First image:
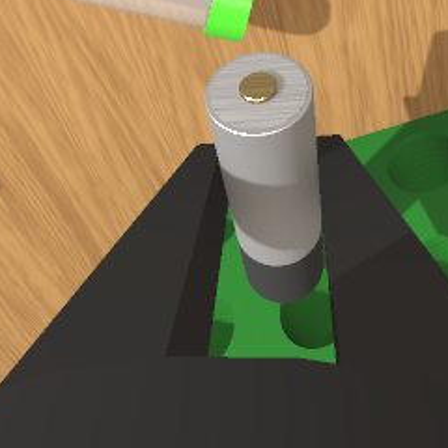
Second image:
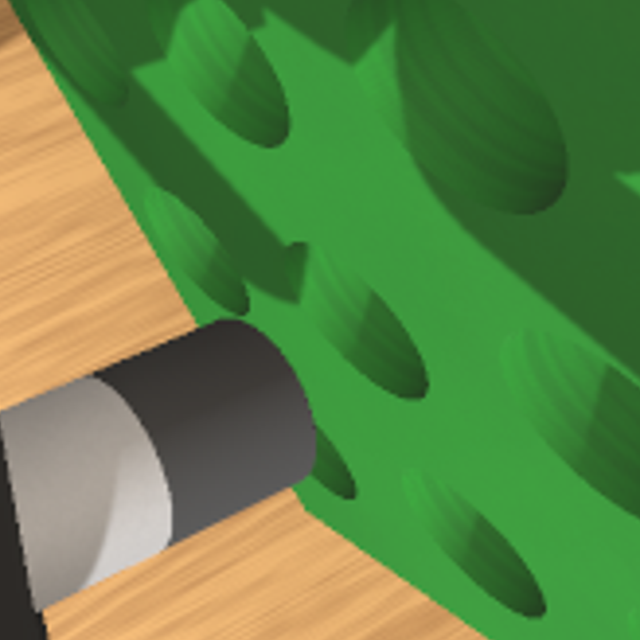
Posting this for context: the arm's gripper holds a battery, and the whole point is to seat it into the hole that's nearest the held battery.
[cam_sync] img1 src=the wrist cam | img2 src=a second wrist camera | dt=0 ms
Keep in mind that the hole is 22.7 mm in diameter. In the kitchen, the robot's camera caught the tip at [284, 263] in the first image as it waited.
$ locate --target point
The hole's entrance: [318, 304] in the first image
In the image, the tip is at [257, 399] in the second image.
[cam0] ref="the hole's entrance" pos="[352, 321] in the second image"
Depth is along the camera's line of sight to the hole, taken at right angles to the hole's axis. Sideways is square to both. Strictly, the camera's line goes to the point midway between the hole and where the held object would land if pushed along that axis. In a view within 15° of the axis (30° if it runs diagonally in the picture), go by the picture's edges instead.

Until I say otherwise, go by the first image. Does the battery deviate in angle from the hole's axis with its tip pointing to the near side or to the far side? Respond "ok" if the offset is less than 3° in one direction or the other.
Far side

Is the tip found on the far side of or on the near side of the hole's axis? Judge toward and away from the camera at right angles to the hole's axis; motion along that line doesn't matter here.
Far side

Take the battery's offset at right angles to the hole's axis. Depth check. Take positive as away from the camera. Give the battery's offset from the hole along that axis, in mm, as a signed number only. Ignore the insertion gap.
+7.0

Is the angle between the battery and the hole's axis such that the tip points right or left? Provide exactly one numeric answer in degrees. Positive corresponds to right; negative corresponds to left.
-13

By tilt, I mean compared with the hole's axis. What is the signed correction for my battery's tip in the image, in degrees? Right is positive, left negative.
13°

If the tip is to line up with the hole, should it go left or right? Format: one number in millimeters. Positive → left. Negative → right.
-0.6

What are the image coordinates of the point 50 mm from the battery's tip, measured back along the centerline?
[267, 151]

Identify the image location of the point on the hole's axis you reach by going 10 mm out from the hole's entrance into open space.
[303, 285]

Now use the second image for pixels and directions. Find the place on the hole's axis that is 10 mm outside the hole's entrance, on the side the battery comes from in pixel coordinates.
[288, 373]

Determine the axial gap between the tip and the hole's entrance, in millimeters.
12.9 mm

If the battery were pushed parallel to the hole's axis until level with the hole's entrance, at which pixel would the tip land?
[338, 334]

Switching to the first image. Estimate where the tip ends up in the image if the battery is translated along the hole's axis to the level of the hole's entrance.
[303, 288]
